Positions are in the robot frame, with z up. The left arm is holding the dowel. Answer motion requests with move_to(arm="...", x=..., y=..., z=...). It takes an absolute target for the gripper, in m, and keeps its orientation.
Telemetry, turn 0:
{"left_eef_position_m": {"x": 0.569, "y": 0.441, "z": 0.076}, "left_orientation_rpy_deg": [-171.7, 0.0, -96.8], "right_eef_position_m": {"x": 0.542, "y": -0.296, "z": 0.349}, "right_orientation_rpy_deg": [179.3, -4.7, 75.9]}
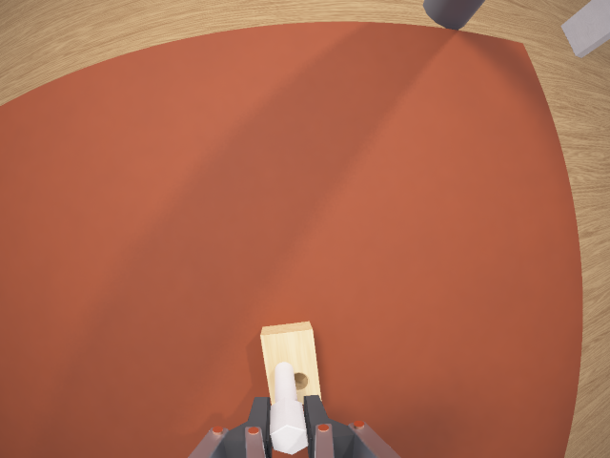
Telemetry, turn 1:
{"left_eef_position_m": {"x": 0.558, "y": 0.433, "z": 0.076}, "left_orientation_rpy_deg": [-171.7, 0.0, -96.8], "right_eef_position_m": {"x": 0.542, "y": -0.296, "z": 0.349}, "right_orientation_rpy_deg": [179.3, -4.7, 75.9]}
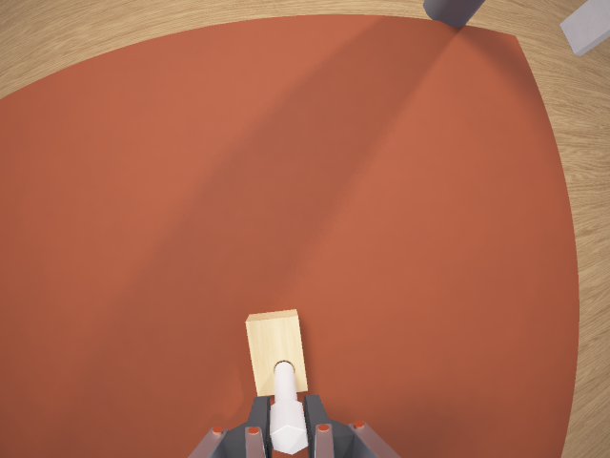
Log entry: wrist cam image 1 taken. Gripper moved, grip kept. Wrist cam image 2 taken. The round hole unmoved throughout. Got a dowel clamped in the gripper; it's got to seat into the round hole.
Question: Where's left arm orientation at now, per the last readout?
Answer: [-171.7, 0.0, -96.8]
